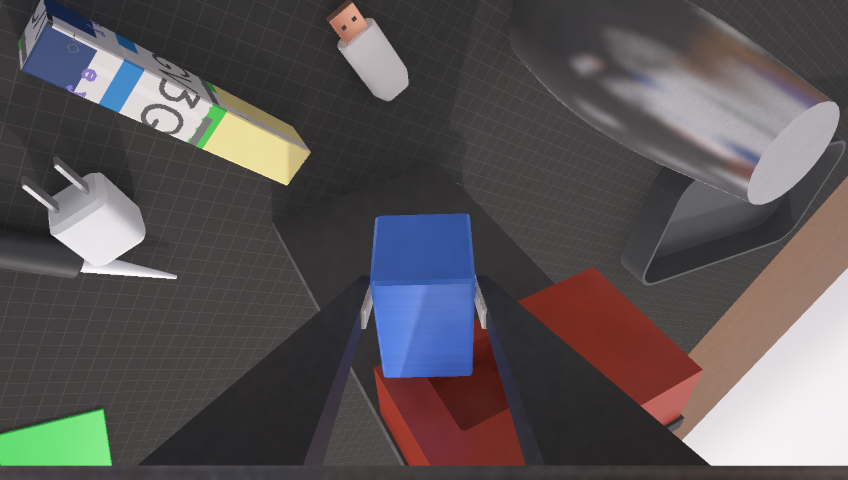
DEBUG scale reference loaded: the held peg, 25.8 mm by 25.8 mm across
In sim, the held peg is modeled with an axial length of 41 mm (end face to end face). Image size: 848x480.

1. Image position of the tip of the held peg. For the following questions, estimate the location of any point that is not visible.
(427, 342)
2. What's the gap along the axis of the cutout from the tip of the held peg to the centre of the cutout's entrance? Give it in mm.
11.9 mm
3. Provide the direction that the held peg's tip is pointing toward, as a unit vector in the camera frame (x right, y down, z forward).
[0.04, 0.72, 0.69]
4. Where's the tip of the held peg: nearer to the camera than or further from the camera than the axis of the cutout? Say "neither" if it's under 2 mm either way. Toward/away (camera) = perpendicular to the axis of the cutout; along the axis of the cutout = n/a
Further
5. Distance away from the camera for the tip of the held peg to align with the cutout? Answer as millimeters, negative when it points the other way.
-5.2
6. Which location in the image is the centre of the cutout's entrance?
(476, 379)
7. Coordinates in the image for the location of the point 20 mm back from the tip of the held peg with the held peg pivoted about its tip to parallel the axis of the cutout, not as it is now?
(425, 298)
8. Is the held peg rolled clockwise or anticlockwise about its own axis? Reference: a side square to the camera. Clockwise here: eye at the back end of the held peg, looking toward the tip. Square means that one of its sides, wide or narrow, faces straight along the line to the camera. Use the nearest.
Clockwise
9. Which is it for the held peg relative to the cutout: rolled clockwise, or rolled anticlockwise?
Clockwise
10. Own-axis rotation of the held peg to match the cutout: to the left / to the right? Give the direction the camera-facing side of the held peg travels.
Right
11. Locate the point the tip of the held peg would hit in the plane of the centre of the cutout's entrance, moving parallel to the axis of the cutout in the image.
(428, 365)
